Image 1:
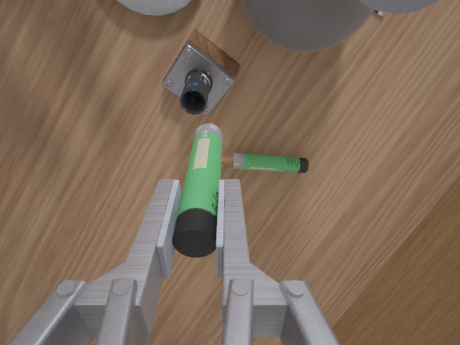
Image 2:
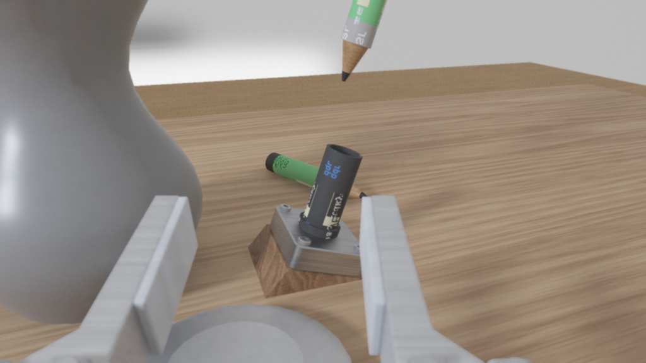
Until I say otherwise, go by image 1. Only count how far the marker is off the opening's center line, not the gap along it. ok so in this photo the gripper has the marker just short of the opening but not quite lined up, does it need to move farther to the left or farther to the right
farther to the left
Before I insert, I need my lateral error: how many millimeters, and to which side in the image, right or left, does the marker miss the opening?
14.9 mm, right
